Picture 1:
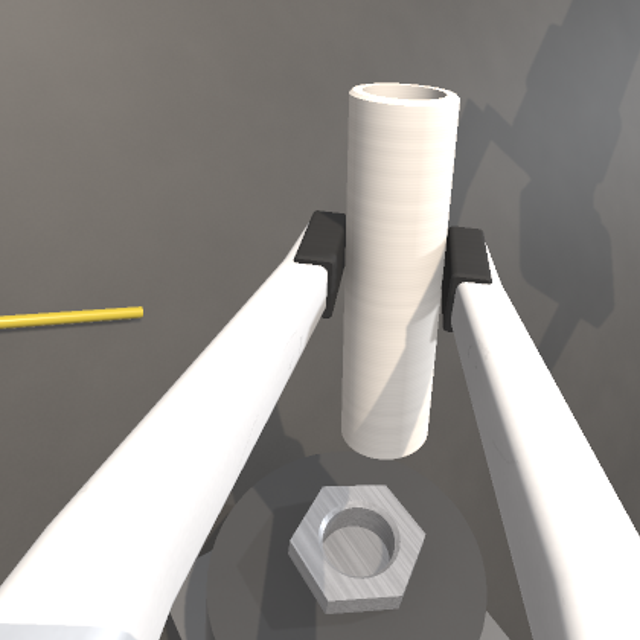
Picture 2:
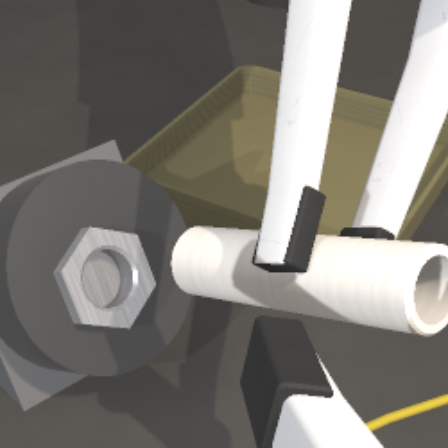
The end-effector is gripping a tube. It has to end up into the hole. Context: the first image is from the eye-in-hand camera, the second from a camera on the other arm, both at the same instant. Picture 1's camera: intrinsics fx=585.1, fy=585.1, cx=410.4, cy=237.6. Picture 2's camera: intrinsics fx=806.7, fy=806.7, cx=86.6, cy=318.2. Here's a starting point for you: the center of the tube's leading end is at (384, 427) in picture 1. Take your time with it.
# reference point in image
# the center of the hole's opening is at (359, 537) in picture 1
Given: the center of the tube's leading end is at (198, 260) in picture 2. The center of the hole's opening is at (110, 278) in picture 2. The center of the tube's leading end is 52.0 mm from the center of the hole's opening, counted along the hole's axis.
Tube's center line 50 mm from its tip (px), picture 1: (395, 247)
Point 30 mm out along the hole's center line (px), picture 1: (375, 471)
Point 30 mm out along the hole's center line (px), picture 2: (154, 275)
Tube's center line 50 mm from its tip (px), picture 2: (322, 276)
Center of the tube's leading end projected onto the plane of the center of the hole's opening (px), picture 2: (114, 268)
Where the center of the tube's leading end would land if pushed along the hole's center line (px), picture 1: (355, 550)
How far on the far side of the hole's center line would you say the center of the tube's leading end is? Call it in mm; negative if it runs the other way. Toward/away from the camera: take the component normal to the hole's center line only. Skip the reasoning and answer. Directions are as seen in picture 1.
-4.3
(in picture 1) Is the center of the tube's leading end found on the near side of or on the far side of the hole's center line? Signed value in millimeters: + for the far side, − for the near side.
-4.3
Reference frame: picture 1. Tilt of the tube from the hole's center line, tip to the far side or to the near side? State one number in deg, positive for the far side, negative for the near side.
-5
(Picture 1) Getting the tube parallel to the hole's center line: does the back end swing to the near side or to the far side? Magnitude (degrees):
Near side, 5 degrees
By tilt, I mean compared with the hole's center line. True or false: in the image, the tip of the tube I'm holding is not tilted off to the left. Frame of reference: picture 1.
True
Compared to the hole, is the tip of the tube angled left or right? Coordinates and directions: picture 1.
Right.
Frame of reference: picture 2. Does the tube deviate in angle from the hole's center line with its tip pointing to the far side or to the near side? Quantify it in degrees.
Near side, 4 degrees
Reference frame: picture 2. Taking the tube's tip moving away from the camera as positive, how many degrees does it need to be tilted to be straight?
4°
